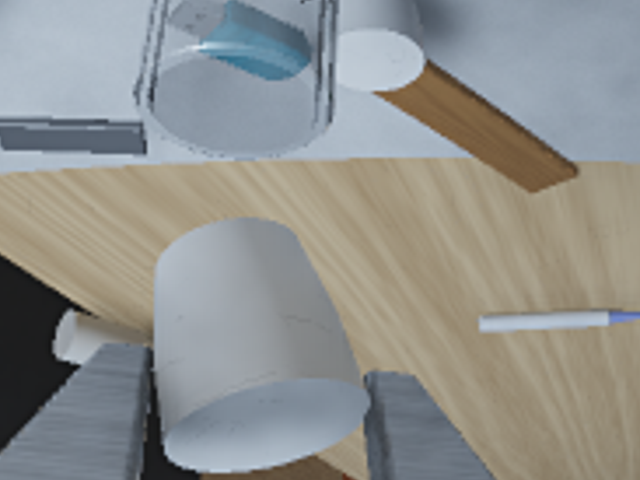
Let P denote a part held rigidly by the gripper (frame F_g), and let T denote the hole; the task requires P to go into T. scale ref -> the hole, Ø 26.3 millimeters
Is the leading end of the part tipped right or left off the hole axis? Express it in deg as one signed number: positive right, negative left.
-16
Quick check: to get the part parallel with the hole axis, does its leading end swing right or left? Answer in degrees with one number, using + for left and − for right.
-16
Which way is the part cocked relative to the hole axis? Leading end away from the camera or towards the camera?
away
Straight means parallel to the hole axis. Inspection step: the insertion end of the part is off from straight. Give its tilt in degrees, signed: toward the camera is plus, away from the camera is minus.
-10°
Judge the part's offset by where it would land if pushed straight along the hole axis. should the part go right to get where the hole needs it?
no
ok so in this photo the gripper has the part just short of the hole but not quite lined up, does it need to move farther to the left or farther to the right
farther to the left
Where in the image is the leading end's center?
x=228, y=263
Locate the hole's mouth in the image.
x=233, y=107
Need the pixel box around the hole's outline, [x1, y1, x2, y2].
[148, 55, 319, 152]
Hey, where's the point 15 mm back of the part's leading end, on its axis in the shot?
x=250, y=356
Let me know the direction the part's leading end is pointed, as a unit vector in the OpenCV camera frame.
[-0.22, -0.87, 0.43]
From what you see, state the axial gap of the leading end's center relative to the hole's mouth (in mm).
26
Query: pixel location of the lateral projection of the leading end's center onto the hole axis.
x=217, y=263
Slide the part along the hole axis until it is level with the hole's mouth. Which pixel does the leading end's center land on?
x=243, y=108
